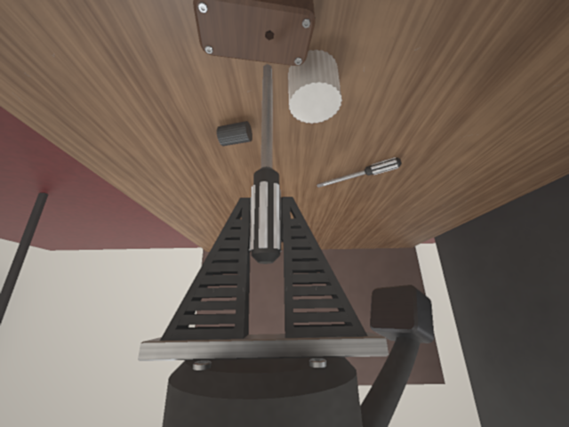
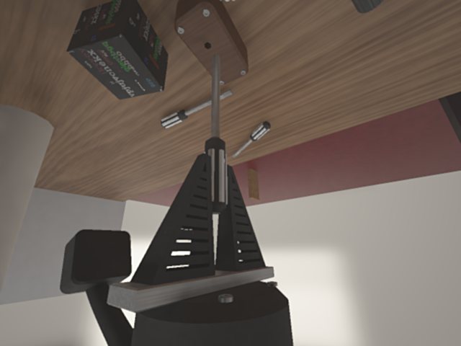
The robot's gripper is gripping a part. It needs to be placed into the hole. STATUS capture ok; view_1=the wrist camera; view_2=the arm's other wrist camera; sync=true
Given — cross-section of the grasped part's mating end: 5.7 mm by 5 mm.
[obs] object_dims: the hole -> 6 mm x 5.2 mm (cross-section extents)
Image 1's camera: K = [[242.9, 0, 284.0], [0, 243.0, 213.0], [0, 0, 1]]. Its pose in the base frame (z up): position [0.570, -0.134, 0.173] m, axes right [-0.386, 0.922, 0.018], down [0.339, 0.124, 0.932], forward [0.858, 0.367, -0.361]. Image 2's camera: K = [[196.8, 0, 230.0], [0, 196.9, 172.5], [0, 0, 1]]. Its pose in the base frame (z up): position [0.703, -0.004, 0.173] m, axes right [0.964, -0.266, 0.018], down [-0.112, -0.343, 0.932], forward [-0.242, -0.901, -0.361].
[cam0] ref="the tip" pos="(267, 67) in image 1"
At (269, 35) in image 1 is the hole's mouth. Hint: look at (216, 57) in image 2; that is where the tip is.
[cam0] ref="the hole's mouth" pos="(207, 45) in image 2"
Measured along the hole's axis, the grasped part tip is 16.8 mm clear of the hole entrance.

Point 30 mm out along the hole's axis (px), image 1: (269, 72)
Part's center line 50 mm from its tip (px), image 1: (266, 137)
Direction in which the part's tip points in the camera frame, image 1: [-0.02, -0.93, 0.36]
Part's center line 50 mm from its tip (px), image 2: (215, 113)
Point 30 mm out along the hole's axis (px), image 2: (206, 74)
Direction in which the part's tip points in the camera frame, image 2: [-0.02, -0.93, 0.36]
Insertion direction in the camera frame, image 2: [-0.02, -0.93, 0.36]
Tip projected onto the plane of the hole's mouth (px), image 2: (216, 41)
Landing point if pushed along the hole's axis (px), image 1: (267, 48)
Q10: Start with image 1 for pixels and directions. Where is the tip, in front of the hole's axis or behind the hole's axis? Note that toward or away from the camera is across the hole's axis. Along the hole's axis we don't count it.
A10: Behind
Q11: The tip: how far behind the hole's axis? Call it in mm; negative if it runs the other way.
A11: +7.6
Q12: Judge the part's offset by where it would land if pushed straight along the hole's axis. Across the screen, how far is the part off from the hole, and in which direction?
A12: 1.0 mm to the left
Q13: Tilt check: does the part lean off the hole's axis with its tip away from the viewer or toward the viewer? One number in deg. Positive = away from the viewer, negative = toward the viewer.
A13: 0
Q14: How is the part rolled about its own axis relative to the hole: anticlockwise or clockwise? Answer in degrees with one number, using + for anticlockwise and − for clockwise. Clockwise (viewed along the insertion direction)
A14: +9
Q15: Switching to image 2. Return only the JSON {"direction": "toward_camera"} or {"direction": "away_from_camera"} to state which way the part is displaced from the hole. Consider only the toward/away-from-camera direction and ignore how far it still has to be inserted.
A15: {"direction": "toward_camera"}
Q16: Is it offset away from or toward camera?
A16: Toward
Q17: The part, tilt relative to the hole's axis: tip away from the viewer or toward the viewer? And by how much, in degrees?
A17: 0°
